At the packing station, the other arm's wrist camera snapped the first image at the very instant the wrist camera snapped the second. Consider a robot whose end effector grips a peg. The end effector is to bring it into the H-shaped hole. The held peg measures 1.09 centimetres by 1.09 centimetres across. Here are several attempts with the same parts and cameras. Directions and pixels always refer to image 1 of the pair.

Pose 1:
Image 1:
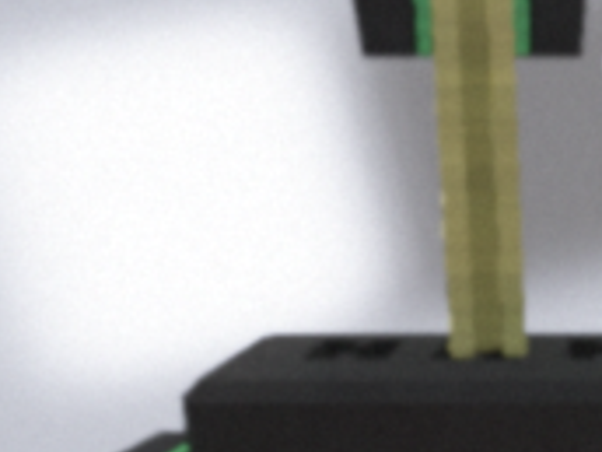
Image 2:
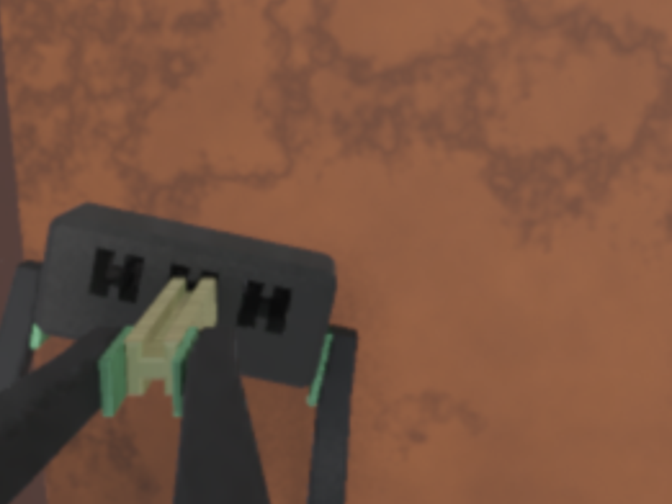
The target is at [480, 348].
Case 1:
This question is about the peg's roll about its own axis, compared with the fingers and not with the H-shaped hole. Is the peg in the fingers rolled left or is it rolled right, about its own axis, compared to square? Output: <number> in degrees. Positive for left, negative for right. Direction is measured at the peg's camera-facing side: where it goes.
0
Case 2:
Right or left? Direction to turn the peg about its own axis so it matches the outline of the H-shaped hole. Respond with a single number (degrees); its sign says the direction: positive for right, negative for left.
-13
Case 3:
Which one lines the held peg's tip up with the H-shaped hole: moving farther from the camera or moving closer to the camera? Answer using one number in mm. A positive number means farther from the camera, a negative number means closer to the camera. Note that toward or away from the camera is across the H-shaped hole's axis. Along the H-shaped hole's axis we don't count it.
2.0
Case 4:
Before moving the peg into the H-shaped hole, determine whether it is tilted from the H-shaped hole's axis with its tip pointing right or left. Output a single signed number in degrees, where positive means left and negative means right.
0

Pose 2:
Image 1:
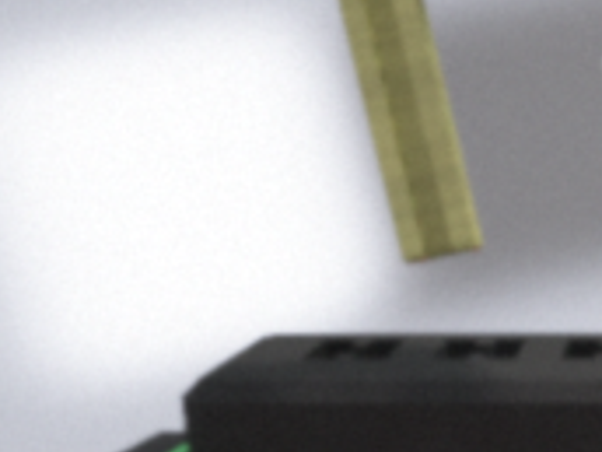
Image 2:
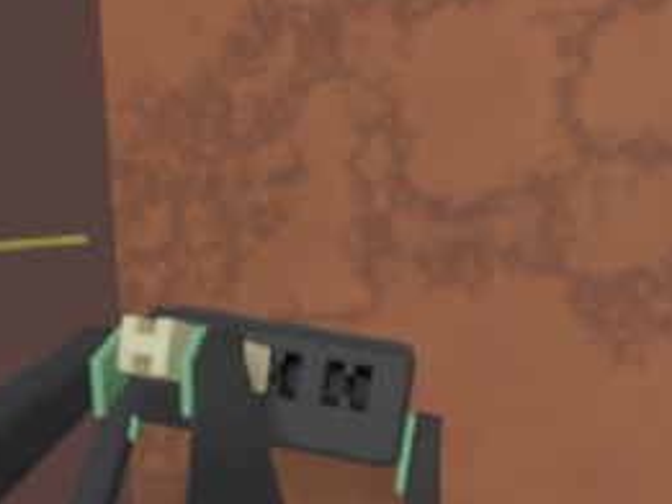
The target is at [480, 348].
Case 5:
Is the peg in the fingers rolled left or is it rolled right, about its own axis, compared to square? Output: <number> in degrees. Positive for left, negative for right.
7
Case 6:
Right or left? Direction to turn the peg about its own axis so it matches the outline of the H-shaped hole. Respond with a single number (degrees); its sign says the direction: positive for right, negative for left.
-5
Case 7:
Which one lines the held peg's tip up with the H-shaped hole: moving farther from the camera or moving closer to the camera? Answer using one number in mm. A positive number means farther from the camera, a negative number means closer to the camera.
-2.6
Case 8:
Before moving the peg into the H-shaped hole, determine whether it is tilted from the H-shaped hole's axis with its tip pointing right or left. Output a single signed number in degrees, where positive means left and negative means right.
-11

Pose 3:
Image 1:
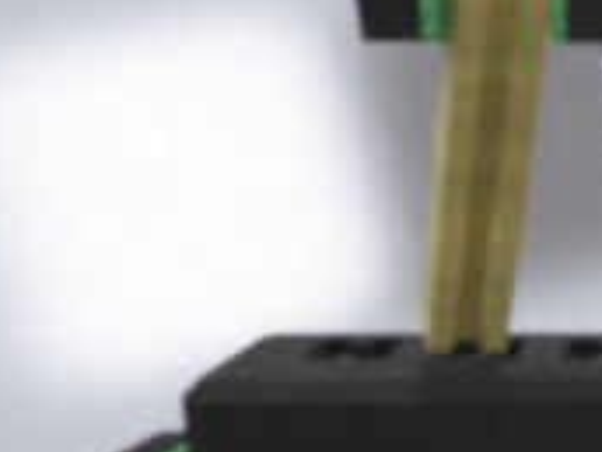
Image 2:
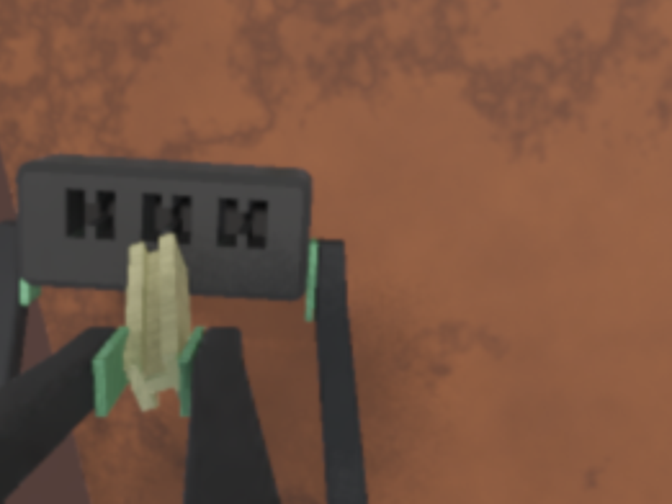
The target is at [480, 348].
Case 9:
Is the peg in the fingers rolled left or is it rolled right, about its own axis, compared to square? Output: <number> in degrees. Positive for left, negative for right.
-14
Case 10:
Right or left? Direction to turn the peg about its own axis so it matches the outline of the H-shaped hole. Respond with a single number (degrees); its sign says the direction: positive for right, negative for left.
-19
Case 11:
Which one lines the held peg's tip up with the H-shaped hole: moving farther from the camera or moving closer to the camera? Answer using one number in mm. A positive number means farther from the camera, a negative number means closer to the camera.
8.8
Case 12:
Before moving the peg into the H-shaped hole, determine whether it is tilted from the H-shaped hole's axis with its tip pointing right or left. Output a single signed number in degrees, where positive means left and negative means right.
8

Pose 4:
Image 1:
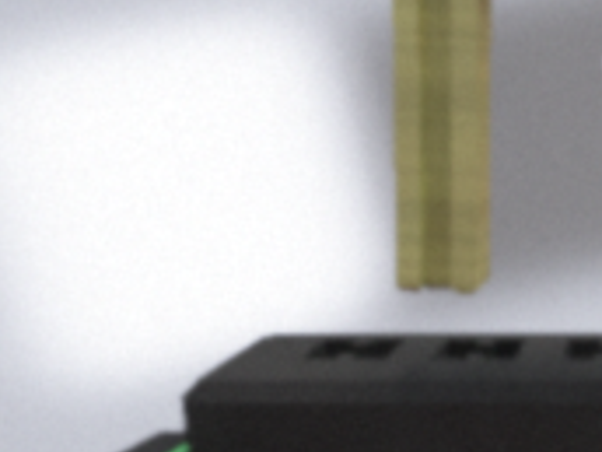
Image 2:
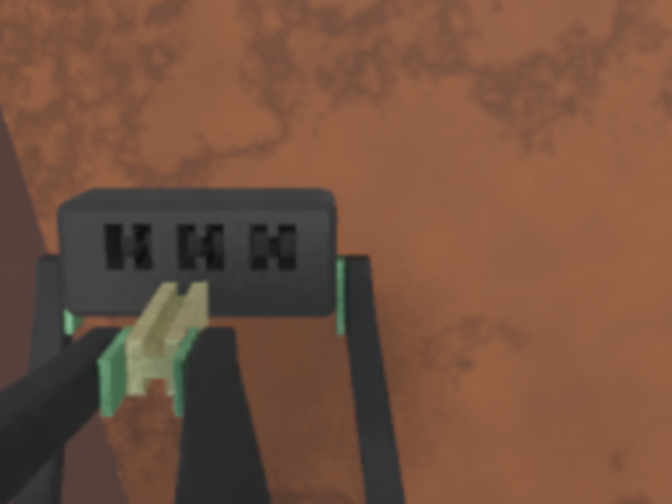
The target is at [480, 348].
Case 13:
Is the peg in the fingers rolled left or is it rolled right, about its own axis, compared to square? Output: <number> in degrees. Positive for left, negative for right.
0
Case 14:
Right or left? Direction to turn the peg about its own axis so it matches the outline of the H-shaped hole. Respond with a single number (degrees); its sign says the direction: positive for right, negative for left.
0
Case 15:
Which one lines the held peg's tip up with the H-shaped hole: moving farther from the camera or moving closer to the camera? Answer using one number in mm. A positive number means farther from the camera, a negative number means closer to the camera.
11.3
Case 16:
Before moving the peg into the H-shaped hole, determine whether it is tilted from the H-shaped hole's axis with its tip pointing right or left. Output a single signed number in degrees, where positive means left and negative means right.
3

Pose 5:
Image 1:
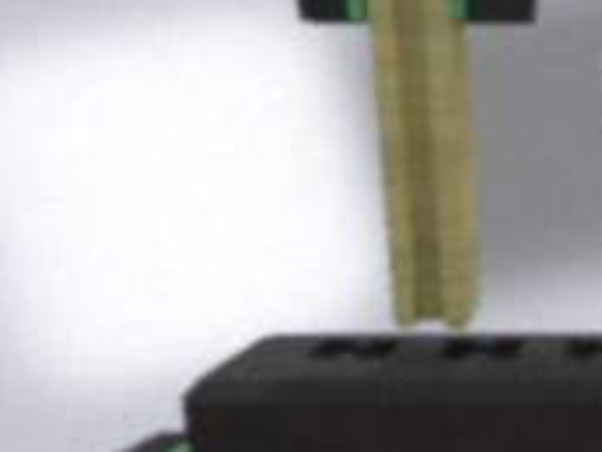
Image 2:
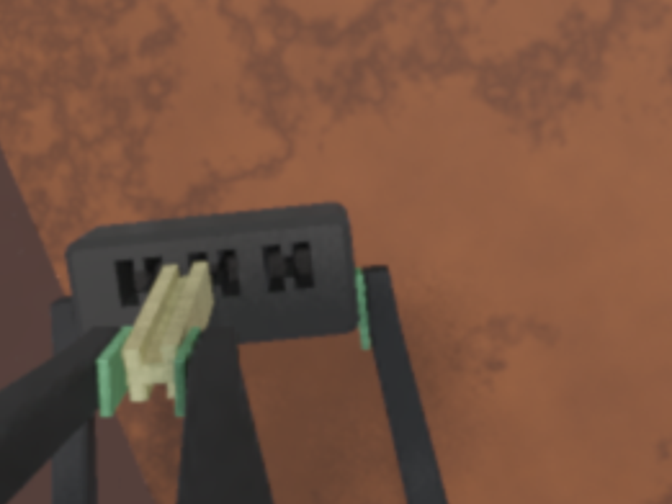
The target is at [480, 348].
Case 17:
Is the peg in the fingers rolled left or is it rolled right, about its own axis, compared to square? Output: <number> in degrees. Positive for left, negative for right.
-5
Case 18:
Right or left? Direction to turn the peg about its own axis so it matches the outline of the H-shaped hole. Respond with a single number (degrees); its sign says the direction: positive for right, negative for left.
0
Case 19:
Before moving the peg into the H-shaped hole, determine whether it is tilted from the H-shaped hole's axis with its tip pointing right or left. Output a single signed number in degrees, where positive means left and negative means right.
0

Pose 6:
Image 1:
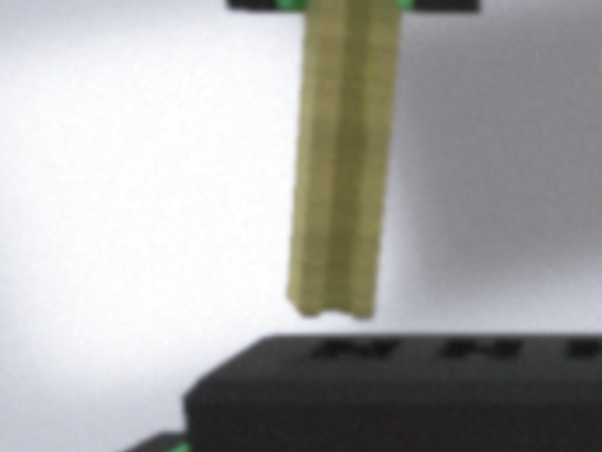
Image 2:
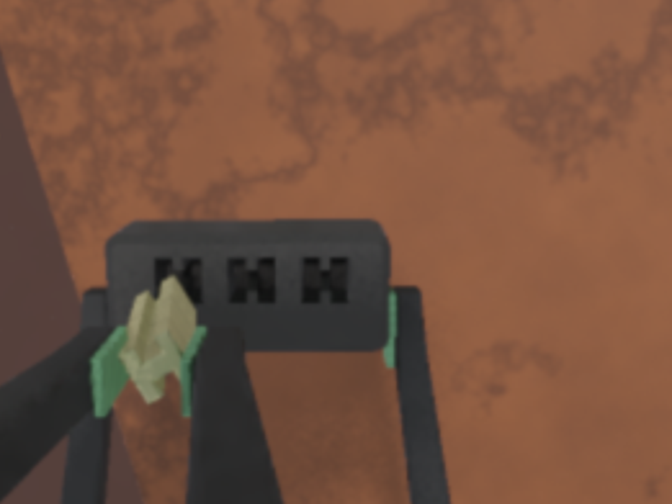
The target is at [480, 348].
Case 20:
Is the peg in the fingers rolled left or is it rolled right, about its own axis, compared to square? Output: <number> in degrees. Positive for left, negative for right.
-29
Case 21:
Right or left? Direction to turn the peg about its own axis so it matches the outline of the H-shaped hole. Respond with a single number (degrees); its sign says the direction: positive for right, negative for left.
-29
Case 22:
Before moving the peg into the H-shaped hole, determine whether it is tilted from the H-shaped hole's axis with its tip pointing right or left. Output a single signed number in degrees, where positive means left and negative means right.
9
